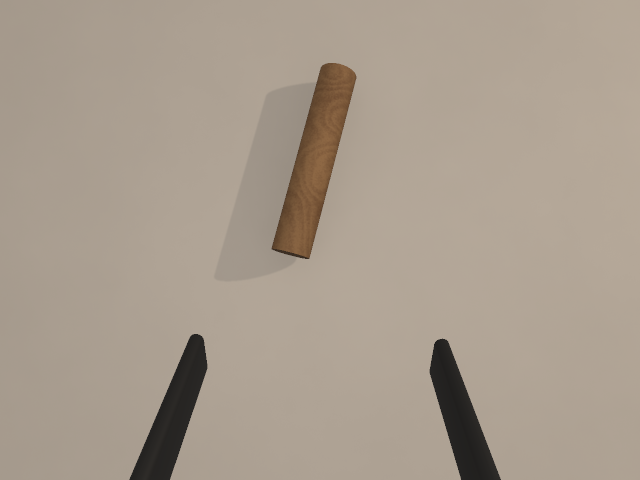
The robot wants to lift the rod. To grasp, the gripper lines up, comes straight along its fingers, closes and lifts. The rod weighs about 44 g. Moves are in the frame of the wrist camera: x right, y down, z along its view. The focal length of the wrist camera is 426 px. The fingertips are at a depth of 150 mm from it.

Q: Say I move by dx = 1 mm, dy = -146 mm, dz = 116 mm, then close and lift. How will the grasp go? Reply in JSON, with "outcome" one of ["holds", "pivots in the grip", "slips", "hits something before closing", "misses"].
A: {"outcome": "misses"}

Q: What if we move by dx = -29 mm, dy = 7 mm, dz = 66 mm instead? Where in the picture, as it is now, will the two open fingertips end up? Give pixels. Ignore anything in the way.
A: (182, 331) and (339, 334)

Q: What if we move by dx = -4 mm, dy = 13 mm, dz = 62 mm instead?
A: (232, 345) and (390, 348)

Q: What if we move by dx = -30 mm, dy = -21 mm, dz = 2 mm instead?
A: (123, 291) and (345, 295)

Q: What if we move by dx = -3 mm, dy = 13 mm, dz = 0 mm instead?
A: (196, 388) and (421, 392)
